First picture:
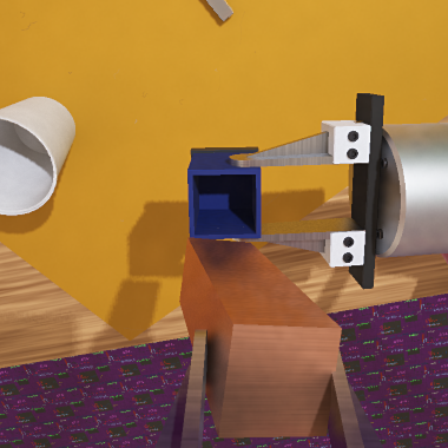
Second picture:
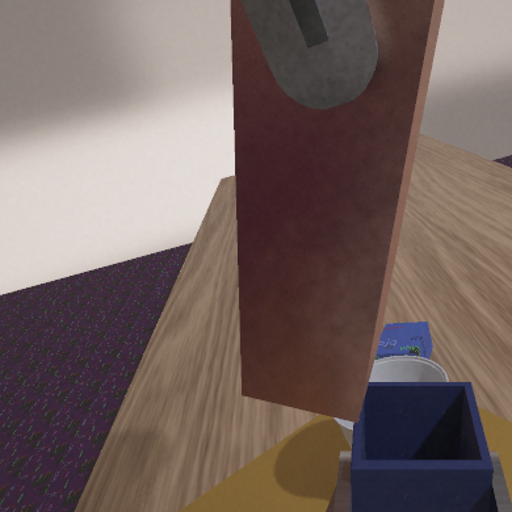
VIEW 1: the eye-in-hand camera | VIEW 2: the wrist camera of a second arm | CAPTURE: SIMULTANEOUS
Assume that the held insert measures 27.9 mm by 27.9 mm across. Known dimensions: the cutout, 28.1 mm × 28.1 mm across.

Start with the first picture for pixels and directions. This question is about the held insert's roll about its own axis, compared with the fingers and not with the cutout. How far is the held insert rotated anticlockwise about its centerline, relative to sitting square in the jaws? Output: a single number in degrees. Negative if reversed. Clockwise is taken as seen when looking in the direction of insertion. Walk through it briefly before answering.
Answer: Across its leading end, its midline runs from (183, 269) to (246, 273)
Square in the fingers, that would run from (183, 273) to (246, 269)
So it's rolled about 7° clockwise
=> -7
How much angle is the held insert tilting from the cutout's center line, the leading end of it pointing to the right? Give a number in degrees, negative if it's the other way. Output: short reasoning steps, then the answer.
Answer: Leading end at (215, 271)
50 mm back along its center line: (242, 316)
If it were straight, that would be at (211, 338)
The difference has a component of 29.9 px to the right
At about 3.04 px/mm, that's 29.9 / 3.04 = 9.8 mm
Its rear end leans asin(9.8 / 50) = 11° that way, so its leading end points to the left
=> -11
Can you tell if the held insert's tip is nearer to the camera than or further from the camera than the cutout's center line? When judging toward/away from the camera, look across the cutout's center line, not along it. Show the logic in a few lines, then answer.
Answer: The first picture: leading end at (215, 271), cutout at (224, 205)
The second picture: leading end at (315, 366), cutout at (417, 419)
Let g be the gap along the axis, d the offset away from the first picture's camera, and s the offset to the right in the first picture
s ≈ -2.9 mm
In the first picture it looks 28.7 mm out along the axis: 0.3 g + 0.95 d + 0.02 s = 28.7
In the second picture it looks 11.5 mm out along the axis: 0.76 g - 0.02 d - 0.64 s = 11.5
Solving: g = 13.4 mm, d = 26.0 mm
=> further
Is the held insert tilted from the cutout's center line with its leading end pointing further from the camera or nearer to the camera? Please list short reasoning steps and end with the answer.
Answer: Leading end at (215, 271)
50 mm back along its center line: (242, 316)
If it were straight, that would be at (211, 338)
The difference has a component of 20.7 px nearer to the camera
At about 2.73 px/mm, that's 20.7 / 2.73 = 7.6 mm
Its rear end leans asin(7.6 / 50) = 9° that way, so its leading end points further from the camera
=> further
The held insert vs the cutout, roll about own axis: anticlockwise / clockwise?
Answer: clockwise
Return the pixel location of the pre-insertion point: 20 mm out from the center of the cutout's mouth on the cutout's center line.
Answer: (224, 220)
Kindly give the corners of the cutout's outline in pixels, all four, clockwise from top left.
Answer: (192, 175), (256, 174), (256, 234), (194, 235)
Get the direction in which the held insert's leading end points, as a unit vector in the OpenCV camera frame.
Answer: [-0.22, -0.07, 0.97]
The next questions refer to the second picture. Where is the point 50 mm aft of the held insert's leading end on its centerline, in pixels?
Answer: (332, 190)
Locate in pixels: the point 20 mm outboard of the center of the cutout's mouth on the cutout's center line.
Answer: (420, 353)
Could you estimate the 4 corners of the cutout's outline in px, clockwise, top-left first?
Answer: (364, 386), (464, 386), (482, 460), (360, 460)
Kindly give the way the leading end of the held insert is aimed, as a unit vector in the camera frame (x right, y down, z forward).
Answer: [-0.14, 0.79, 0.59]
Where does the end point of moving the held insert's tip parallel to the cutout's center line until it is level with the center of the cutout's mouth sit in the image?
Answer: (318, 408)
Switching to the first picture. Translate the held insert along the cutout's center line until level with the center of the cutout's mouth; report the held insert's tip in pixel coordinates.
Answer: (216, 258)
